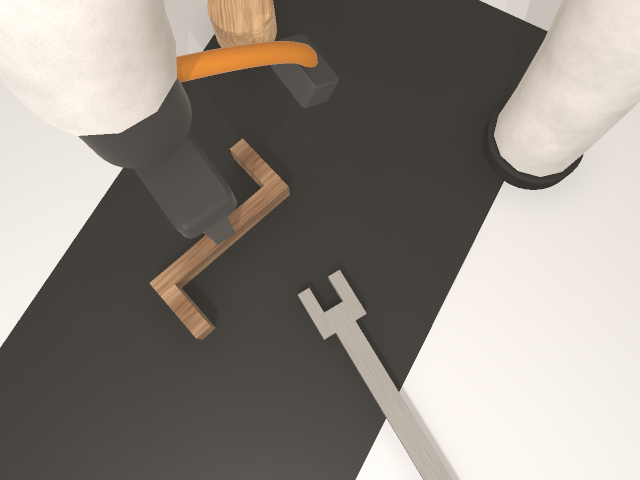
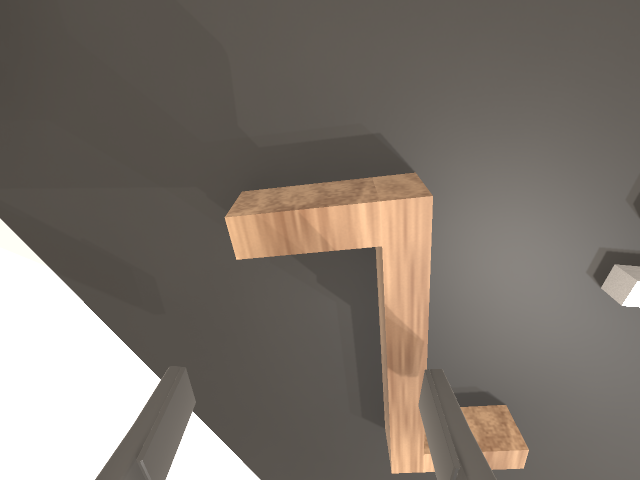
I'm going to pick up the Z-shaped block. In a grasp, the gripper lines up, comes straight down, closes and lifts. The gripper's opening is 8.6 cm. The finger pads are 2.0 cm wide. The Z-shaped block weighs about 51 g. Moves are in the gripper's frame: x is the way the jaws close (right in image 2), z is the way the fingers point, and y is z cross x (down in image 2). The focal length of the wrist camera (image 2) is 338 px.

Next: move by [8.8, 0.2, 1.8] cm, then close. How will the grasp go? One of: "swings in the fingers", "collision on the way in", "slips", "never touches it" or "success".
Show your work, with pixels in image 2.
Open fingertips: [415, 353] and [627, 355]
Their height above the table: 1.4 cm
Way in: a finger hits the Z-shaped block at [414, 385].
Answer: collision on the way in
